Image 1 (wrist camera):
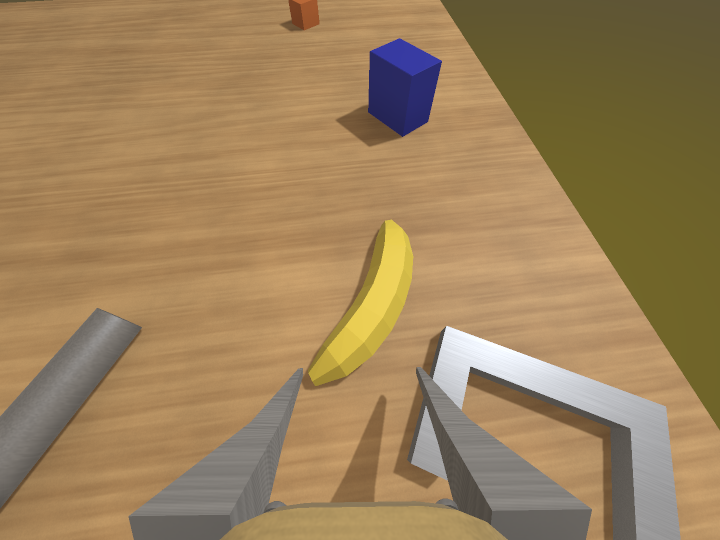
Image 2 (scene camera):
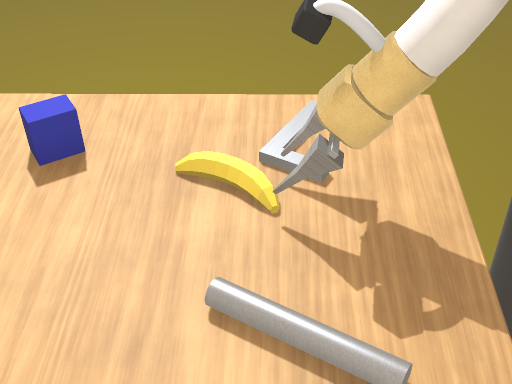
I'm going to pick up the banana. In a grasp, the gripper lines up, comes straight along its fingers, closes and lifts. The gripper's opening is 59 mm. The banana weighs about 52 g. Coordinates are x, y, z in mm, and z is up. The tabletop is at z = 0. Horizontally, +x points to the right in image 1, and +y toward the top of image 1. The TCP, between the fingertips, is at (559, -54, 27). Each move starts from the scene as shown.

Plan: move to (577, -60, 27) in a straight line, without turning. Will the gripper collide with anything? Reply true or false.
false

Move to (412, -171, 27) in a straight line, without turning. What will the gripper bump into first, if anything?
Nothing

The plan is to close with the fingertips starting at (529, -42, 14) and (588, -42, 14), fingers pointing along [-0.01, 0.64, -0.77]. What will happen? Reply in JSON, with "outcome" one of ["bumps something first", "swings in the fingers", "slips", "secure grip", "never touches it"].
{"outcome": "slips"}

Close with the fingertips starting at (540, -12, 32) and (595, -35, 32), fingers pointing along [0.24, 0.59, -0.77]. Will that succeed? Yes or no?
No

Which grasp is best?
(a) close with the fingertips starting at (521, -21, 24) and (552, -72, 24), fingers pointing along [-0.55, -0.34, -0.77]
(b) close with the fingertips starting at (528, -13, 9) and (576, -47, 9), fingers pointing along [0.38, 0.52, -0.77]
(b)

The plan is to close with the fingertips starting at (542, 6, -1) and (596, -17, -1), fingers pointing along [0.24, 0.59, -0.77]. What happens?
A finger hits the table on the way in.

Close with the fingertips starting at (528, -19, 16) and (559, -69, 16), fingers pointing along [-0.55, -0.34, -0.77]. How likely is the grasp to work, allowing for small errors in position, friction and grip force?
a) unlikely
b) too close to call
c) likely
b
